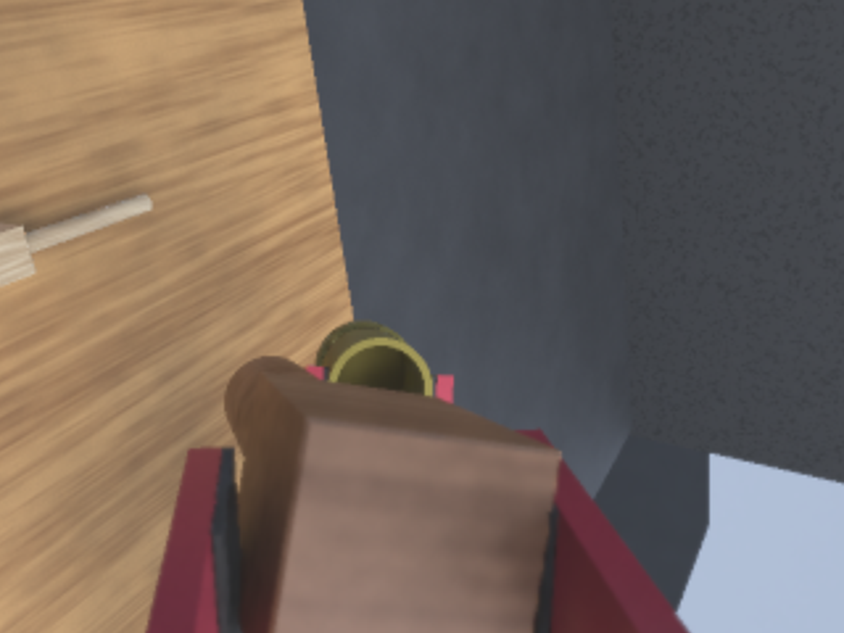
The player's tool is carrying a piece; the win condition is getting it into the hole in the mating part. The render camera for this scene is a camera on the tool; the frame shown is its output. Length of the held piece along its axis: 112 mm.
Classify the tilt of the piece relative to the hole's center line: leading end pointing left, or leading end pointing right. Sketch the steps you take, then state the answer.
Leading end at (269, 401)
50 mm back along its center line: (307, 444)
If it were straight, that would be at (265, 448)
The difference has a component of 42.2 px right
At about 5.48 px/mm, that's 42.2 / 5.48 = 7.7 mm
Its rear end leans asin(7.7 / 50) = 9° that way, so its leading end points left
Answer: left
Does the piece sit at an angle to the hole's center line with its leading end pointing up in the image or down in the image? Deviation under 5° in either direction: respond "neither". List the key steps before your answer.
Leading end at (269, 401)
50 mm back along its center line: (307, 444)
If it were straight, that would be at (265, 448)
The difference has a component of 2.5 px up in the image
At about 5.46 px/mm, that's 2.5 / 5.46 = 0.5 mm
Its rear end leans asin(0.5 / 50) = 1° that way, so its leading end points down in the image
Answer: neither
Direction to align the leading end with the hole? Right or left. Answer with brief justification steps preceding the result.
Leading end at (269, 401), hole at (380, 390)
Gap along the axis ≈ 4.1 mm
Pushed straight in, it lands at (270, 398)
Its miss has a component of 110.3 px left
Scale that way ≈ 3.92 px/mm
Offset = 110.3 / 3.92 = 28.1 mm
Answer: right
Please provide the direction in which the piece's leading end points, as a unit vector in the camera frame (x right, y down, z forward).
[-0.23, 0.00, 0.97]
